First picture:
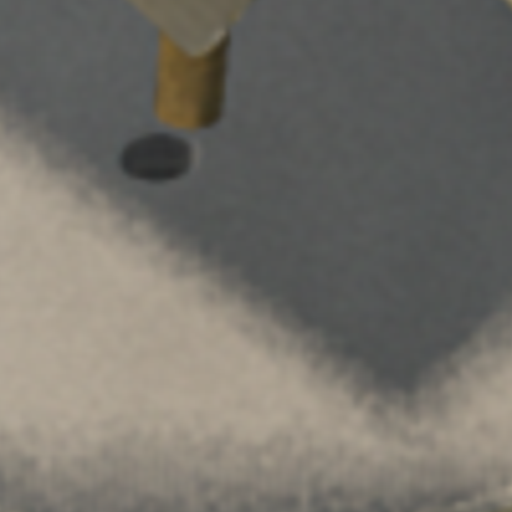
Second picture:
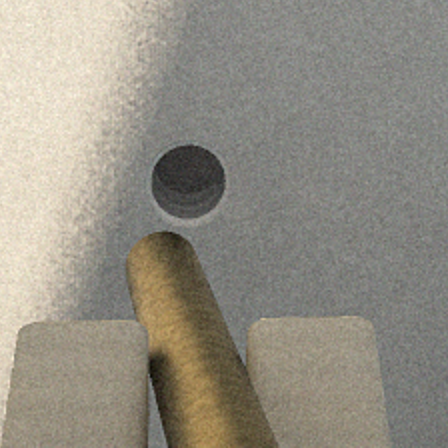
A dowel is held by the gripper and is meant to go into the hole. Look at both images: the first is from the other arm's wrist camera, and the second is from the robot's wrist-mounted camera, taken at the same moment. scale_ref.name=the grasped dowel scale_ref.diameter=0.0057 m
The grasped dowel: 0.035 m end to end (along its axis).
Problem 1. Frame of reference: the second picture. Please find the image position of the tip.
[161, 267]
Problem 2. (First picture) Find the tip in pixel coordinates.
[188, 110]
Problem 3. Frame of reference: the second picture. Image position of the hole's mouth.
[188, 183]
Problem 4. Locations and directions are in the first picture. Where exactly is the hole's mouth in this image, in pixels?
[157, 152]
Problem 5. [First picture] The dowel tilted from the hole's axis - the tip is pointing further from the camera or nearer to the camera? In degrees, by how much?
nearer, 6.1°
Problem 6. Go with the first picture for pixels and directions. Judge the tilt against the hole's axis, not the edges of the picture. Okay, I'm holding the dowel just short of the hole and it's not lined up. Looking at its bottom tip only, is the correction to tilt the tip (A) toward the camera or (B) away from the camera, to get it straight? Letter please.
B
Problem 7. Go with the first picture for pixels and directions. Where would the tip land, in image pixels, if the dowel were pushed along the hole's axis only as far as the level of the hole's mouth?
[190, 182]
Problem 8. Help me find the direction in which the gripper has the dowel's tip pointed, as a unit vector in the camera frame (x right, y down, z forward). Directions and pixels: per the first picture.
[-0.09, 0.88, 0.47]
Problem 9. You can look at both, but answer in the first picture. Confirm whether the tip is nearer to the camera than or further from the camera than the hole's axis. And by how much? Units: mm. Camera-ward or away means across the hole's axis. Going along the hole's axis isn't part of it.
nearer, 4.1 mm
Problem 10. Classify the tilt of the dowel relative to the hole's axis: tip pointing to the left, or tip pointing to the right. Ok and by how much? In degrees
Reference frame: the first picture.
left, 5.5°
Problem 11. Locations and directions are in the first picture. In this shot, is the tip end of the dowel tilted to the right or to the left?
It's tilted to the left.
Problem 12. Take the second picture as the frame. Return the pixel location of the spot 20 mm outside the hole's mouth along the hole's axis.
[187, 260]
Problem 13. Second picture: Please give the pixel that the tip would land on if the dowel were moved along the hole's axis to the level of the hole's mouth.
[163, 237]
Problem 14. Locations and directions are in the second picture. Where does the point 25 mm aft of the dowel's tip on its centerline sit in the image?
[211, 416]
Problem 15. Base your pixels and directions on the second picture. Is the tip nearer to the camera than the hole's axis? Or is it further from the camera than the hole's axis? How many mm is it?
further, 4.5 mm
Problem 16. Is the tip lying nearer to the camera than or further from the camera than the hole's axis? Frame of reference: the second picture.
further
